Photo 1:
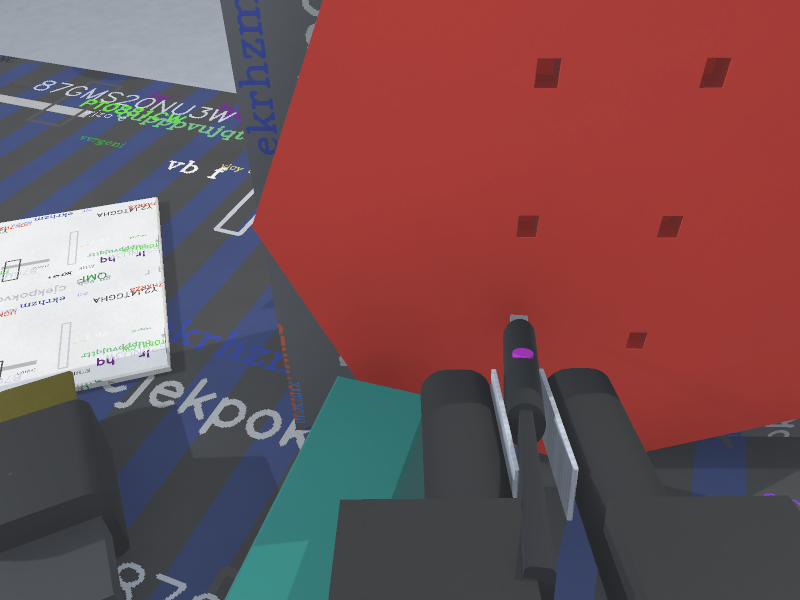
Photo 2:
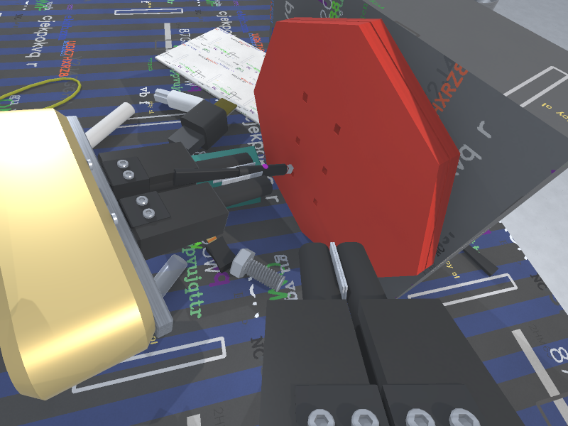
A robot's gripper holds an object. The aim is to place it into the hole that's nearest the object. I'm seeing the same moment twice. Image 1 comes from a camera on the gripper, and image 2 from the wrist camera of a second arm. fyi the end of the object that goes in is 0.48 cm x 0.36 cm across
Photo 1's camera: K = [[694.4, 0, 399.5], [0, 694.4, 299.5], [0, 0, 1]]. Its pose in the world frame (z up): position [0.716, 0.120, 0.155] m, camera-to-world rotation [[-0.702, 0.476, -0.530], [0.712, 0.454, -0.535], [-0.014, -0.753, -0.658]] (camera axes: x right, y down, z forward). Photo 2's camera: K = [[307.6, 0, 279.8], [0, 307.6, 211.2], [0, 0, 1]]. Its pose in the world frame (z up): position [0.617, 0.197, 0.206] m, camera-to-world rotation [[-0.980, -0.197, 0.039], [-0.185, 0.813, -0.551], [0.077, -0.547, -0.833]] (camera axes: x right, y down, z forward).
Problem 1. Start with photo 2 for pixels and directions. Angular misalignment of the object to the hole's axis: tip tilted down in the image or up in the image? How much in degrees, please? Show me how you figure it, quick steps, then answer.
Tip at (291, 168)
50 mm back along its center line: (220, 173)
If it were straight, that would be at (222, 198)
The difference has a component of 22.7 px up in the image
At about 1.72 px/mm, that's 22.7 / 1.72 = 13.2 mm
Its tail end leans asin(13.2 / 50) = 15° that way, so its tip points down in the image
Answer: 15 deg down
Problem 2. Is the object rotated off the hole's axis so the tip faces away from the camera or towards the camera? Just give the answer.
Away
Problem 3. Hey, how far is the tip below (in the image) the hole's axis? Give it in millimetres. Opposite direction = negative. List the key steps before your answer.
Tip at (291, 168), hole at (292, 173)
Gap along the axis ≈ 1.7 mm
Pushed straight in, it lands at (293, 167)
Its miss has a component of 4.6 px up in the image
Scale that way ≈ 1.5 px/mm
Offset = 4.6 / 1.5 = 3.1 mm
Answer: -3.1
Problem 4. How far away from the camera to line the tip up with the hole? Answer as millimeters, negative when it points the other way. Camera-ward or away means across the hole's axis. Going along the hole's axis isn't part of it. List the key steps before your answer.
Photo 2: tip at (291, 168), hole at (292, 173)
Photo 1: tip at (518, 324), hole at (512, 339)
Let g be the gap along the axis, d the offset away from photo 2's camera, and s the offset downward in photo 2
s ≈ -3.1 mm
In photo 2 it looks -0.7 mm out along the axis: 0.9 g + 0.43 d = -0.7
In photo 1 it looks 1.5 mm across the axis (right is positive): -0.7 d + 0.71 s = 1.5
Solving: g = 1.7 mm, d = -5.3 mm
Answer: +5.3
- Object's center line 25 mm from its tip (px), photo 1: (522, 381)
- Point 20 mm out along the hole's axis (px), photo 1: (522, 410)
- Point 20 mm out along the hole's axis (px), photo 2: (266, 184)
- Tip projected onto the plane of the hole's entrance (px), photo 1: (517, 319)
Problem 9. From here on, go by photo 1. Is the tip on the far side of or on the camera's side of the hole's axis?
Camera's side
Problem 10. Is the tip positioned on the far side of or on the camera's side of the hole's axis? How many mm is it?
5.9 mm to the camera's side
